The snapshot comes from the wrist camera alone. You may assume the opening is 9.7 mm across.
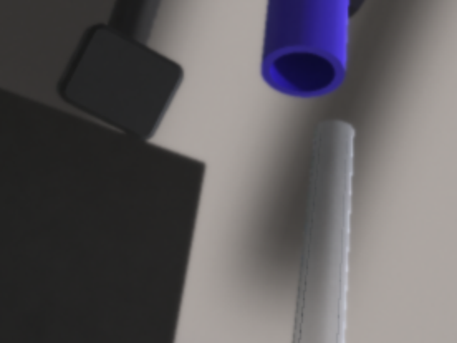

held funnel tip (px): (334, 129)
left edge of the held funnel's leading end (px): (315, 128)
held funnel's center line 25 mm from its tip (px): (321, 294)
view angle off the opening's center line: 52.7°
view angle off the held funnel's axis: 59.3°
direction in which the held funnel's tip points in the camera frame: [0.10, -0.88, 0.46]
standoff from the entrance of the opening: 10 mm
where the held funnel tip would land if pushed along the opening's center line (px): (337, 74)
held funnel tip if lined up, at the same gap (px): (298, 127)
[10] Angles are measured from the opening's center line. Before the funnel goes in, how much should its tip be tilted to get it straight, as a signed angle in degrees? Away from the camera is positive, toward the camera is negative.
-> +3.4°
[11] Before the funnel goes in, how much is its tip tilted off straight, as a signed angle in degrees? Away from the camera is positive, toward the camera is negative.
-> -3.4°
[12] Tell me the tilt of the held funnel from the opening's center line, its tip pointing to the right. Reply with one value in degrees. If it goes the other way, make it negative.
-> 1.1
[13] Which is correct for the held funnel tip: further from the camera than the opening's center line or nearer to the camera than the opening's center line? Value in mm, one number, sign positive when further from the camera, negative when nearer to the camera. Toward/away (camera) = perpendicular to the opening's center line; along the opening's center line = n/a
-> 0
